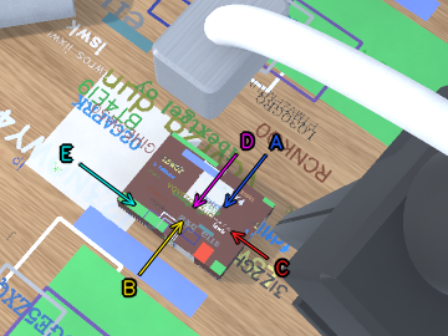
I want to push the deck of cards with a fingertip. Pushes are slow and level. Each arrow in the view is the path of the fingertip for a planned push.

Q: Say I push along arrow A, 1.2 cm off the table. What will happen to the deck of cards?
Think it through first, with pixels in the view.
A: The push goes from (265, 155) to (225, 206).
In the view, it goes mostly down.
The center of mass is at (195, 205).
The push's line passes right of the center of mass.
Pushing down, right of the center of mass, turns it clockwise.
Answer: It slides, and turns clockwise by about 20° (seen from above).
